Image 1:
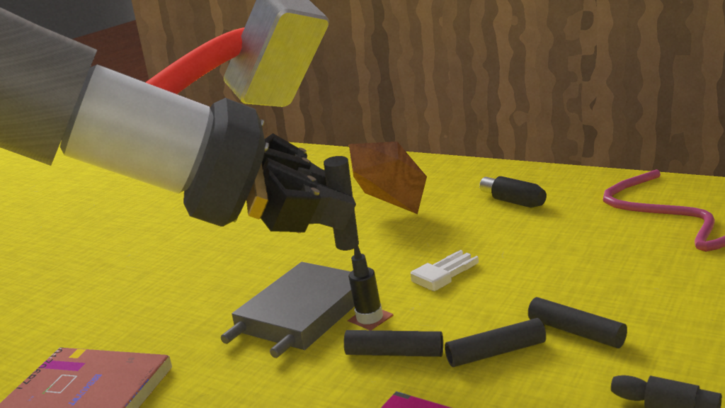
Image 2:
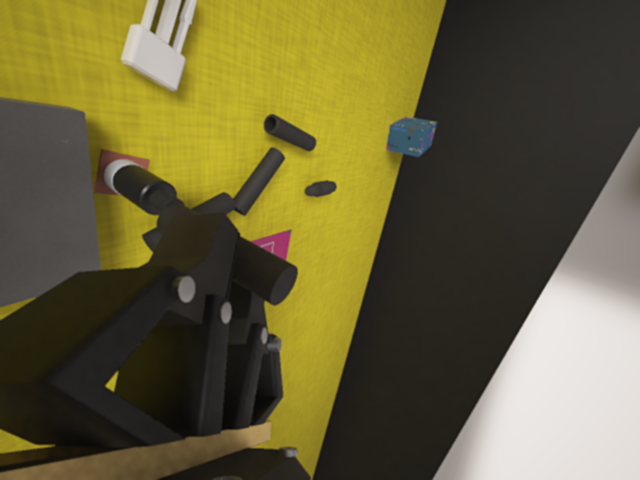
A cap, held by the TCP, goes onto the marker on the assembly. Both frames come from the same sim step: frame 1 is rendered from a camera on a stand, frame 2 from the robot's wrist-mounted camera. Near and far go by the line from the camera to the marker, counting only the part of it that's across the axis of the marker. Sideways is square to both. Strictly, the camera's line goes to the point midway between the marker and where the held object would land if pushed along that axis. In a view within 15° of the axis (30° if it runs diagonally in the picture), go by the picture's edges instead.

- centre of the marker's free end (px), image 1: [356, 246]
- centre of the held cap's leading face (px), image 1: [347, 244]
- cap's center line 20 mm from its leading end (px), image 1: [342, 211]
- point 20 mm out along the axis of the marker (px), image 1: [349, 212]
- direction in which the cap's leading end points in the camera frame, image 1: [0.11, 0.88, 0.46]
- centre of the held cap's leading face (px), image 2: [173, 220]
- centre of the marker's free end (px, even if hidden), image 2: [186, 215]
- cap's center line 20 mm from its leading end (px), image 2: [213, 244]
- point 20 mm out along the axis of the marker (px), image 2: [222, 238]
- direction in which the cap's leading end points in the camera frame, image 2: [-0.84, -0.39, 0.37]
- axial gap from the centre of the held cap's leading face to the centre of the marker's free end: 0.5 mm
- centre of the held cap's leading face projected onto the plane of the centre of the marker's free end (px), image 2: [172, 220]
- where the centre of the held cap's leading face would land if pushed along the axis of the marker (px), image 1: [347, 245]
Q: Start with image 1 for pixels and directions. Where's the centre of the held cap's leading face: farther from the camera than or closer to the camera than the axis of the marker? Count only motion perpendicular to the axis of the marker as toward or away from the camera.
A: farther
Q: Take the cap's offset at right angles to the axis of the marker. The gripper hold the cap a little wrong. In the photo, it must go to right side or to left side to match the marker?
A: Right side
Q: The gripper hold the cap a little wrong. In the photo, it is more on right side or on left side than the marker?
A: Left side
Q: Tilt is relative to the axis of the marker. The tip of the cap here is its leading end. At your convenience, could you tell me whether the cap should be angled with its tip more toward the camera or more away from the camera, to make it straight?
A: Toward
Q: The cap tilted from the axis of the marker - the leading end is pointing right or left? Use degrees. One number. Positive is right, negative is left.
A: -3.1
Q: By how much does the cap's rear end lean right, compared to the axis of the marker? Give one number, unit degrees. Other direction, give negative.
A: 3.1
